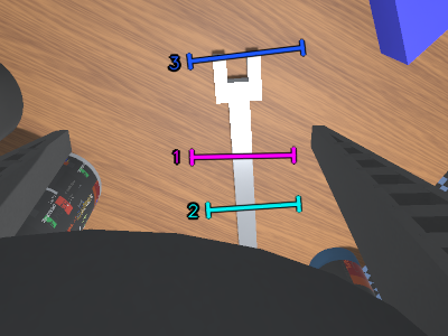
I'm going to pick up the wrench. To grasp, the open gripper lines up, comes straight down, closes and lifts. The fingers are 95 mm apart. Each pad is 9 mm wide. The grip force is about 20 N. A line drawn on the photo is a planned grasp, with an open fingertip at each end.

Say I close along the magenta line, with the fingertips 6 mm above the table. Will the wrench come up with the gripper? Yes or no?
Yes
